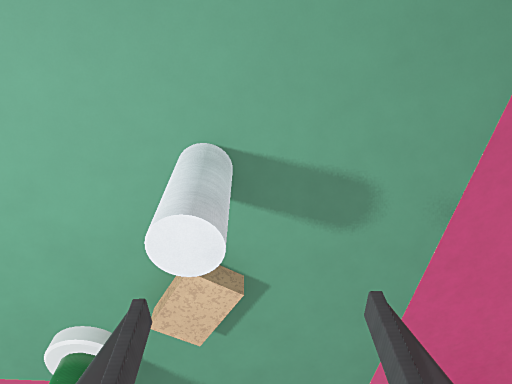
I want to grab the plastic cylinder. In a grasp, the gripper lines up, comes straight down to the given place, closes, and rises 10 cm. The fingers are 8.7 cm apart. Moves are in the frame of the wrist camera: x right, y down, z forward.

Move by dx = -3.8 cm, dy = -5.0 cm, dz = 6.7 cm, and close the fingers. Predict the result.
It slips out as the fingers close.
